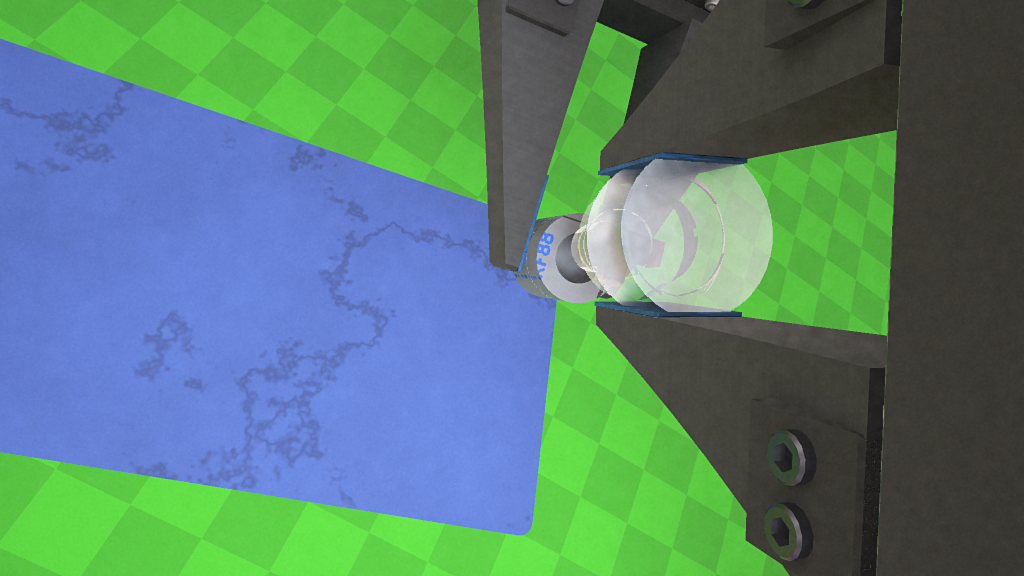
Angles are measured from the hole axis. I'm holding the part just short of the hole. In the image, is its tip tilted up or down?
Down
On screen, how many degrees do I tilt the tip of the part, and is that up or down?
3°, up
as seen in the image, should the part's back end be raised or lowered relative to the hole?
it should be lowered.
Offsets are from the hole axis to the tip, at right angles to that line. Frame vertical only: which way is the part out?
Toward the top
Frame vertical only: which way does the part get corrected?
Toward the bottom
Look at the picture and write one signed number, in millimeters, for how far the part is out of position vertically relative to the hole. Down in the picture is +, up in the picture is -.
-2.6 mm
